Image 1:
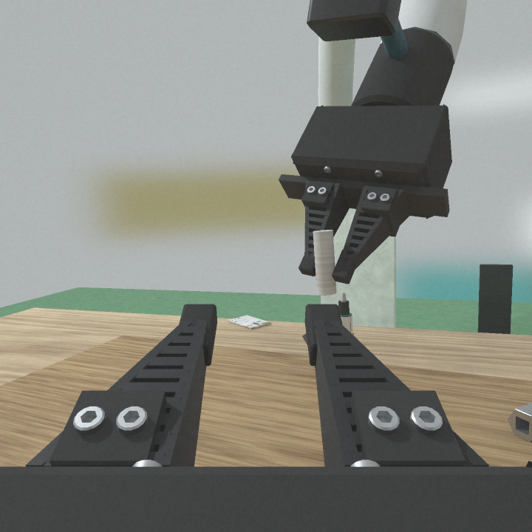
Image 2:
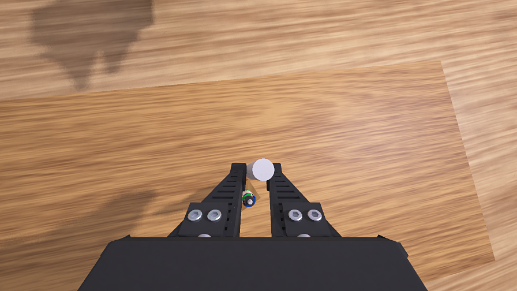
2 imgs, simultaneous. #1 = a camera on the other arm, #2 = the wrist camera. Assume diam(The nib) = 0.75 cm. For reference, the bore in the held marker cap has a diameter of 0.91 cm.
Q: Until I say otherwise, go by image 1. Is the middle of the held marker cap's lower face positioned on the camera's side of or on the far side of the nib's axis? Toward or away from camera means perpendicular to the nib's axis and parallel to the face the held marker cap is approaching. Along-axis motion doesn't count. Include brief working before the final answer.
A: Leading end at [326, 293], nib at [343, 292]
Gap along the axis ≈ 4.0 mm
Pushed straight on, it lands at [326, 299]
Its miss has a component of 6.8 px towards the camera
Scale that way ≈ 0.33 px/mm
Offset = 6.8 / 0.33 = 20.6 mm
Answer: camera's side
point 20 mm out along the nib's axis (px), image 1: [343, 262]
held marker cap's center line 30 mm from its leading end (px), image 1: [323, 244]
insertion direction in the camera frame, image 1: [0.04, 0.99, 0.14]
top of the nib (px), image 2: [250, 202]
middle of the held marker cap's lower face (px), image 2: [252, 171]
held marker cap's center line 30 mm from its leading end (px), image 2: [260, 170]
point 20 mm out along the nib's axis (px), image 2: [254, 207]
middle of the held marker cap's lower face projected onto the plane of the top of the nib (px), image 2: [252, 171]
